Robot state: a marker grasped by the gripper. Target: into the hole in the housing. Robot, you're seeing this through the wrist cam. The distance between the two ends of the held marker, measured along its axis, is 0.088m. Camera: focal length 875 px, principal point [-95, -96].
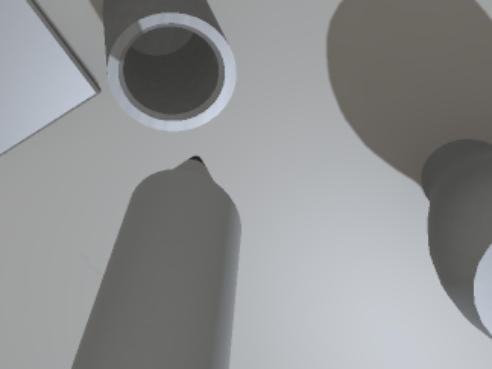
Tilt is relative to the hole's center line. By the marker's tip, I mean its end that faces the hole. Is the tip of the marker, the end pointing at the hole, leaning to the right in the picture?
Yes
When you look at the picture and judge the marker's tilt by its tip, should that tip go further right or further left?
The tip should go further left.
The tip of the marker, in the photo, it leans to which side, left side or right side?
right
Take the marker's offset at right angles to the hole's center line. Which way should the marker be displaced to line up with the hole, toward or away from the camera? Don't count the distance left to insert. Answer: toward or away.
toward
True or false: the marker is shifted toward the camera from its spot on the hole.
False
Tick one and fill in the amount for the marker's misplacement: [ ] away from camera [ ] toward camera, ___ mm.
Away from camera, 9.0 mm
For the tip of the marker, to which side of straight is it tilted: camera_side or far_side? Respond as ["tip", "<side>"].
["tip", "far_side"]
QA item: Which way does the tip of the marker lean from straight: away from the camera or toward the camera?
The tip leans 4.1° away from the camera.
